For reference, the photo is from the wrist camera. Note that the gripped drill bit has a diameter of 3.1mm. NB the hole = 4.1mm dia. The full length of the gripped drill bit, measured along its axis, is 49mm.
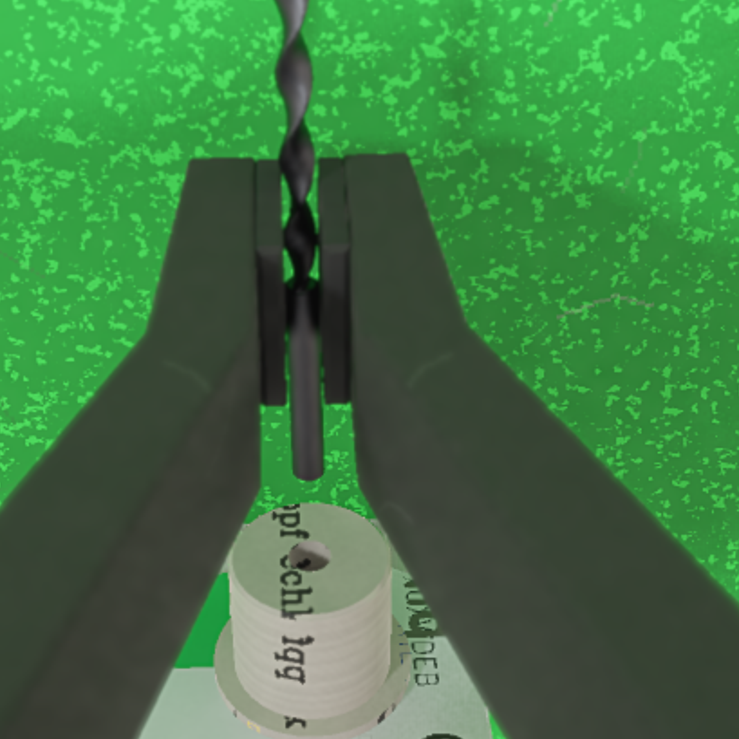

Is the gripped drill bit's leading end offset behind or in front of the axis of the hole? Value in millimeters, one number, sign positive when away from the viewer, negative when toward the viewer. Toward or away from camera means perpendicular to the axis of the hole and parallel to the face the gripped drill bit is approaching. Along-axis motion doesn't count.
+4.6
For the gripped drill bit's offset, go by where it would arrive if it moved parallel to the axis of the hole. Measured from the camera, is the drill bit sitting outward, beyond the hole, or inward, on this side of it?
Outward
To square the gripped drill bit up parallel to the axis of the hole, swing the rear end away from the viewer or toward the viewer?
away
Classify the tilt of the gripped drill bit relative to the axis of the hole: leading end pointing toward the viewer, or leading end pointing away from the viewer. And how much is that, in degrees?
away, 3°
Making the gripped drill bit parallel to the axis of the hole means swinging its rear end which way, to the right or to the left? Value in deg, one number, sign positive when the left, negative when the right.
-1
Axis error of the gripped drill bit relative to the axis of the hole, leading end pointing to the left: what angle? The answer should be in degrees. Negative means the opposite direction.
-1
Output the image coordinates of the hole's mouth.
x=309, y=556
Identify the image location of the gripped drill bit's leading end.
x=308, y=472
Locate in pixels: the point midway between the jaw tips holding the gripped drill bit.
x=300, y=233
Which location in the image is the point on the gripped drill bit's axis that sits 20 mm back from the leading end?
x=302, y=303
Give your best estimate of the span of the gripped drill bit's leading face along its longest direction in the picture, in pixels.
32 px
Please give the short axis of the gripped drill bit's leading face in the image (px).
23 px
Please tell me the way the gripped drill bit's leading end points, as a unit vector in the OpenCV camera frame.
[0.03, 0.83, 0.56]
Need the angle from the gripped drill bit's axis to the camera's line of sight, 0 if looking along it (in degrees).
46°
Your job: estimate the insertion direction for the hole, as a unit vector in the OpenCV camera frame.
[0.02, 0.86, 0.52]
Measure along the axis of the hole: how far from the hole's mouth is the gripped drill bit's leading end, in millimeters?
6.3 mm
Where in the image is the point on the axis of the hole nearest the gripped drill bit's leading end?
x=308, y=505
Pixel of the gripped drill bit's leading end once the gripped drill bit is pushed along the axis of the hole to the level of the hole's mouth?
x=309, y=521
